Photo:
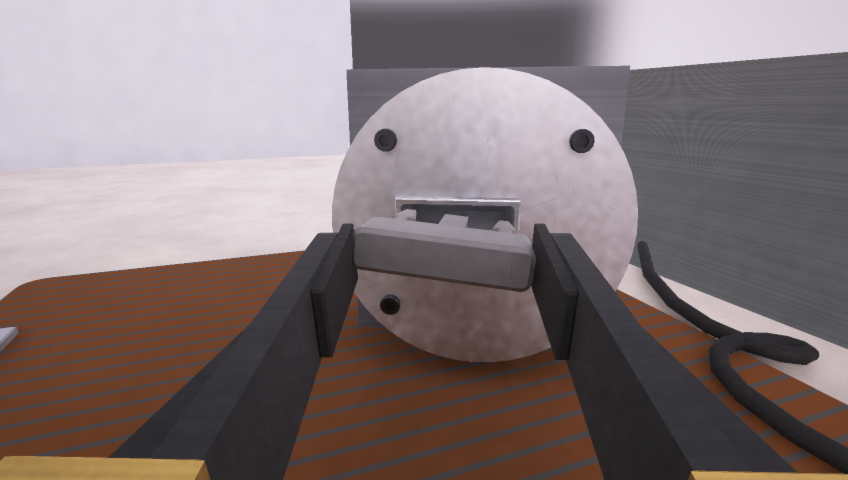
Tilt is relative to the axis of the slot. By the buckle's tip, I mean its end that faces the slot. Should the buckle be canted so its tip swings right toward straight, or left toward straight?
Left
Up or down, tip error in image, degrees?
Down 5°
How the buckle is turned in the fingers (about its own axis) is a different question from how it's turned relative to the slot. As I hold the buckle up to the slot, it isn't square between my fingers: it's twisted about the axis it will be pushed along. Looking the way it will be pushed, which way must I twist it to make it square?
Counterclockwise
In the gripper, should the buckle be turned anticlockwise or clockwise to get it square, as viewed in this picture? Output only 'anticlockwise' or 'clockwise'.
anticlockwise
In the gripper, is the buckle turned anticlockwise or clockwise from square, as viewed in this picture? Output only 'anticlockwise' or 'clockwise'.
clockwise
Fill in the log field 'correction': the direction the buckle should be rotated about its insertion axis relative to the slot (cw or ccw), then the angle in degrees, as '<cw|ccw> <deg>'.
ccw 5
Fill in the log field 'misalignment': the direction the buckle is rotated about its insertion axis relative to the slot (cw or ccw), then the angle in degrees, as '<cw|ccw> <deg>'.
cw 5
